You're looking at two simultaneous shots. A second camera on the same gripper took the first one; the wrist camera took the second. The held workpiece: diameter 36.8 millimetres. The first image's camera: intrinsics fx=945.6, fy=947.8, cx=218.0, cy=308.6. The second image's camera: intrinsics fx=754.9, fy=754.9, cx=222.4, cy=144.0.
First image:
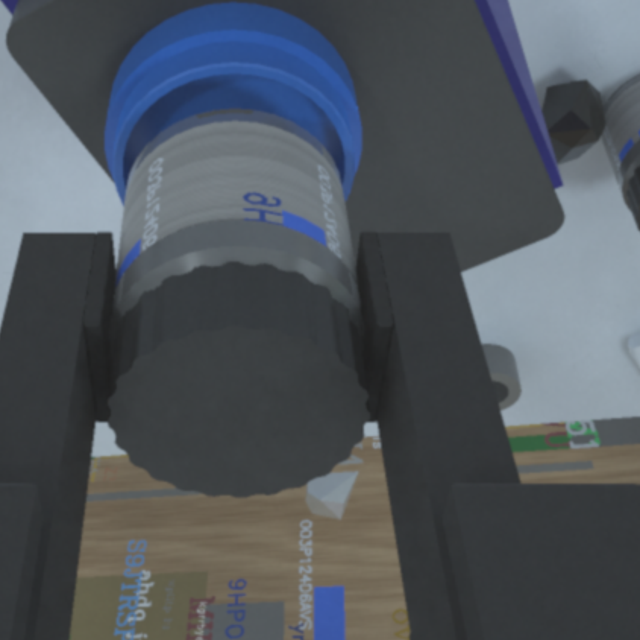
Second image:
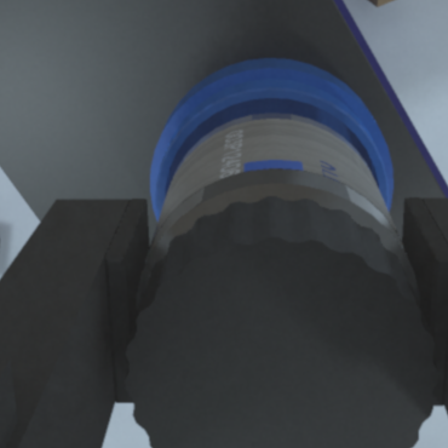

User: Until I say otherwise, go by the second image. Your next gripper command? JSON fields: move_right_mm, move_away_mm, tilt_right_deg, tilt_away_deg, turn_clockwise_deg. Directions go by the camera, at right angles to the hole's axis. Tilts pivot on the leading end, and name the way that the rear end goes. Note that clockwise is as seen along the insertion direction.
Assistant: {"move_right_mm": 0.0, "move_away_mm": 0.5, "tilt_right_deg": 0, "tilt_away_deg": 0, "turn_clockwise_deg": 0}
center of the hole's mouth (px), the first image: (233, 173)
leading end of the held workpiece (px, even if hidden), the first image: (233, 196)
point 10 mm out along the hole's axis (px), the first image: (234, 208)
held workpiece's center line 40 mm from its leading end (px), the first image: (237, 366)
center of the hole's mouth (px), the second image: (271, 202)
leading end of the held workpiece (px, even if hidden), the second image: (272, 211)
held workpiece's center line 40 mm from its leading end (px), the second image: (277, 333)
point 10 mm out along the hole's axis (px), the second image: (272, 223)
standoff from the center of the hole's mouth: 5.9 mm
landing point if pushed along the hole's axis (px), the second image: (271, 199)
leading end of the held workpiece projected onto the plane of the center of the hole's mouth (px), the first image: (233, 176)
